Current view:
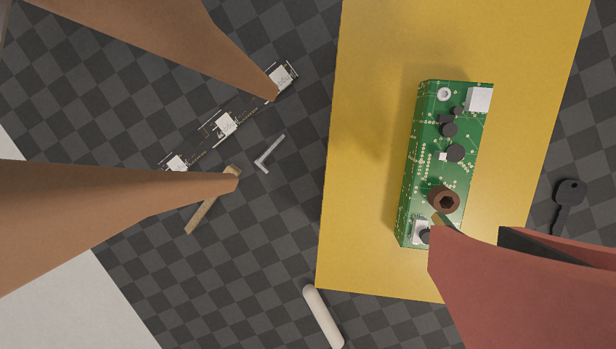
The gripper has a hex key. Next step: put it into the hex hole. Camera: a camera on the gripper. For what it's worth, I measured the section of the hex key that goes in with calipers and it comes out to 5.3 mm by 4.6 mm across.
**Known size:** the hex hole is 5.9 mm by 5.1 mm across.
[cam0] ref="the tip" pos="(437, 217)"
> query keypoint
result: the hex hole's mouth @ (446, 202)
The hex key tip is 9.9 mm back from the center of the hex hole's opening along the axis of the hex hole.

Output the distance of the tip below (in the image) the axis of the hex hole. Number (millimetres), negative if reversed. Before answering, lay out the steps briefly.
Tip at (437, 217), hex hole at (446, 202)
Gap along the axis ≈ 9.9 mm
Pushed straight in, it lands at (427, 207)
Its miss has a component of 5.5 px toward the bottom of the picture
Scale that way ≈ 2.38 px/mm
Offset = 5.5 / 2.38 = 2.3 mm
Answer: 2.3

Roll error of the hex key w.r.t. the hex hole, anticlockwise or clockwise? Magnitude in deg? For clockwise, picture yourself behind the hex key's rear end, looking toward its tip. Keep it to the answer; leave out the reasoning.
anticlockwise, 4°

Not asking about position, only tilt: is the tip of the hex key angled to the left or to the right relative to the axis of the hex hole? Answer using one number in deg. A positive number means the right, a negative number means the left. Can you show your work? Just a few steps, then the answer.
Tip at (437, 217)
10 mm back along its center line: (448, 231)
If it were straight, that would be at (450, 229)
The difference has a component of 1.3 px to the left
At about 3.17 px/mm, that's 1.3 / 3.17 = 0.4 mm
Its rear end leans asin(0.4 / 10) = 2° that way, so its tip points to the right
Answer: 2

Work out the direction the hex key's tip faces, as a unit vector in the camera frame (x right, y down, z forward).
[0.12, -0.28, 0.95]

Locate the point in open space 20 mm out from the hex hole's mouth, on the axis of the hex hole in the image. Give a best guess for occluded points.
(473, 223)
